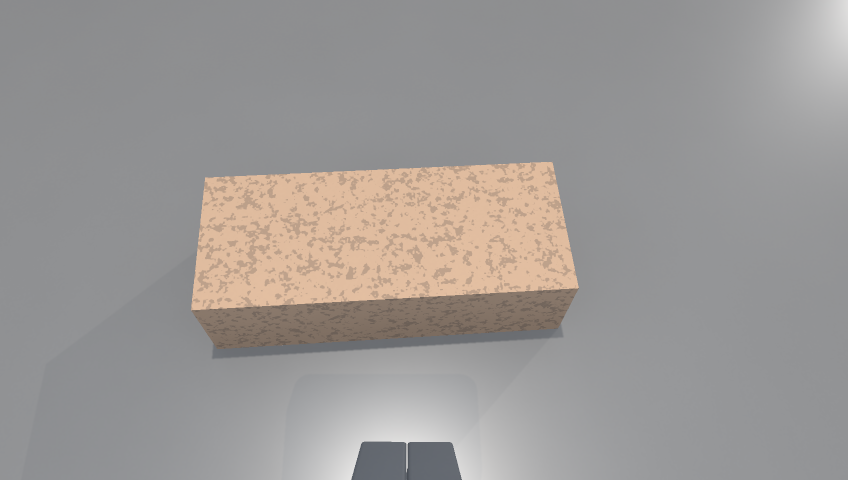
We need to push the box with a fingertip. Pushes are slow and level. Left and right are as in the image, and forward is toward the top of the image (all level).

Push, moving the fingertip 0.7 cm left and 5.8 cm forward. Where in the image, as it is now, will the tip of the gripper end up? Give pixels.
(385, 253)

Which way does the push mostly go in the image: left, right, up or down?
up

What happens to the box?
It slides along with almost no turn.
